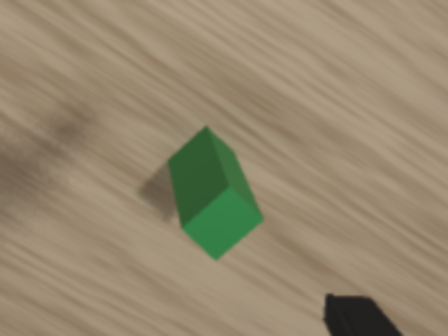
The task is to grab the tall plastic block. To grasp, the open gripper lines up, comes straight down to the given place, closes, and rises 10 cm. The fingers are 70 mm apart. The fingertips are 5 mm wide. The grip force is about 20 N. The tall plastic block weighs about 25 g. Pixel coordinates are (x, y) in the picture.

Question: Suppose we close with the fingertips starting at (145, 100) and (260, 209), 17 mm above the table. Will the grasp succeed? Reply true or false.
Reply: true
